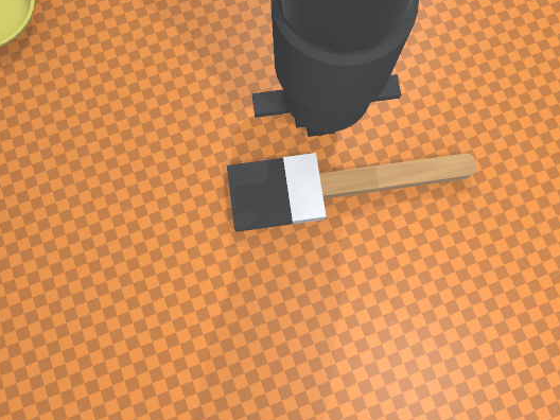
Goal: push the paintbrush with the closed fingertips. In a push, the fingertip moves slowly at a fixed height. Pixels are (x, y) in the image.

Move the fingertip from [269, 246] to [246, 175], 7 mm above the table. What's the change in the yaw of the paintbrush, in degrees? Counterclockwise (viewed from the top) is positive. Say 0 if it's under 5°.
-25
